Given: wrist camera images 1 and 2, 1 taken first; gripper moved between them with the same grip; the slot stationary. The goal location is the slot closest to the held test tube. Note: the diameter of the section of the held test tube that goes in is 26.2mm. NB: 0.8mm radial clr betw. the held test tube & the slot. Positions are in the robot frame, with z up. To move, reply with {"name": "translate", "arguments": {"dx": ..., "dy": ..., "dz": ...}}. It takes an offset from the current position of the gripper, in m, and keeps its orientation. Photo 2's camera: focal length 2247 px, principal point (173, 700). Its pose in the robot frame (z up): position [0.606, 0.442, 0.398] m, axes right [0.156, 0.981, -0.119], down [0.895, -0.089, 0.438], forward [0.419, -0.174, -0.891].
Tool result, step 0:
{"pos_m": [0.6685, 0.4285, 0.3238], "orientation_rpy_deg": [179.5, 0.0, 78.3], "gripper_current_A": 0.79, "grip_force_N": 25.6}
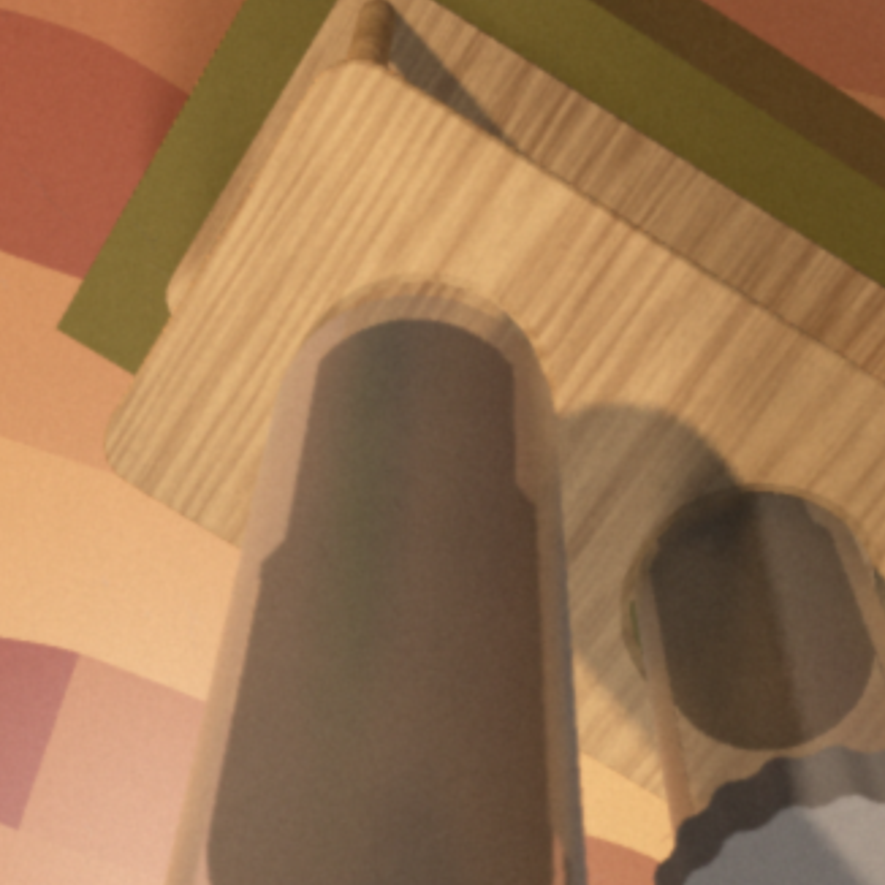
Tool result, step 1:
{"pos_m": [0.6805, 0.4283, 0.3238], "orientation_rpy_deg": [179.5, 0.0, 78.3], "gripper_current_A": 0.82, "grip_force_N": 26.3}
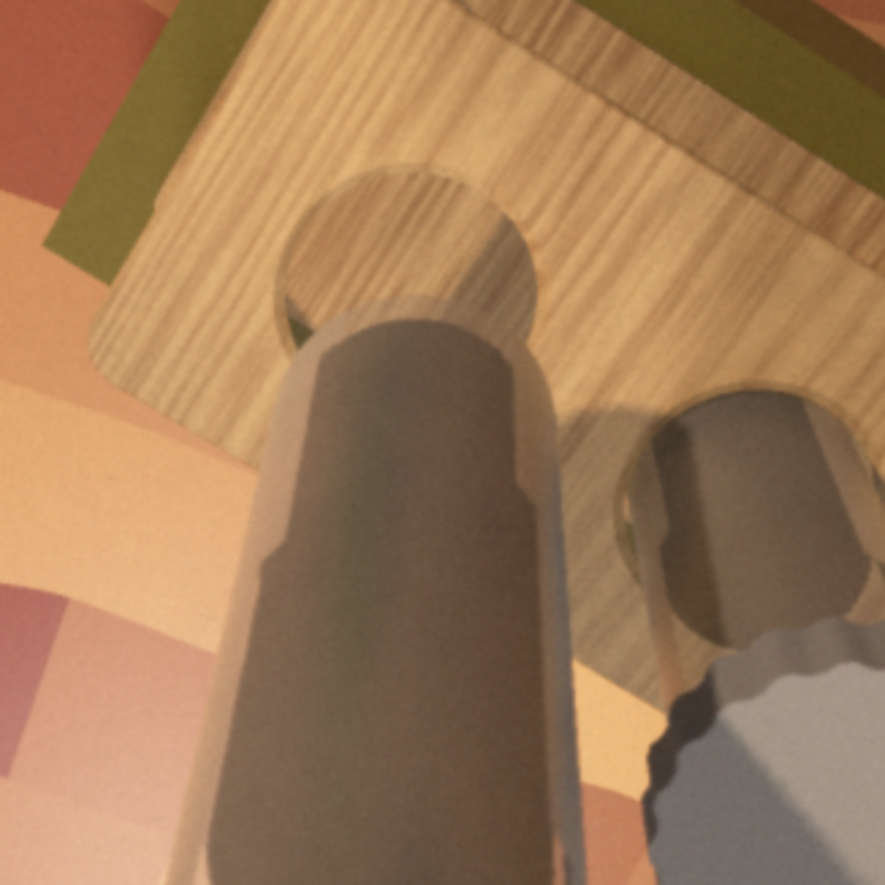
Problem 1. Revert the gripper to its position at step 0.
{"name": "translate", "arguments": {"dx": -0.0120, "dy": 0.0002, "dz": 0.0000}}

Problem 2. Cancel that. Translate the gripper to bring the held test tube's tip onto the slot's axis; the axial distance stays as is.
{"name": "translate", "arguments": {"dx": -0.0003, "dy": -0.0013, "dz": 0.0000}}

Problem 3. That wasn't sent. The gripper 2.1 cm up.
{"name": "translate", "arguments": {"dx": 0.0000, "dy": 0.0000, "dz": 0.0210}}
